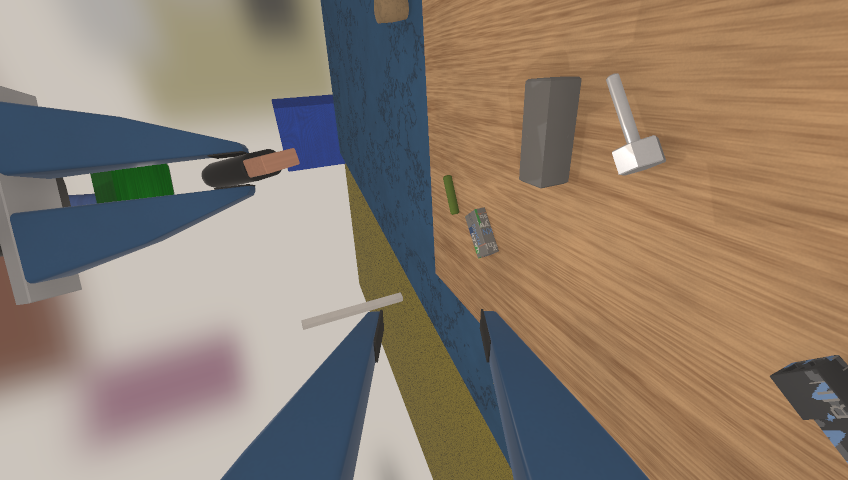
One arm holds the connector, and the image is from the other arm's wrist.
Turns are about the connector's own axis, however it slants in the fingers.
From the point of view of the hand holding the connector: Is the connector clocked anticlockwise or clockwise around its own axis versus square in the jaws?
clockwise

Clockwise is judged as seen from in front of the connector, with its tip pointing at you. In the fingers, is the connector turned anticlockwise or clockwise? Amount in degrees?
anticlockwise, 15°
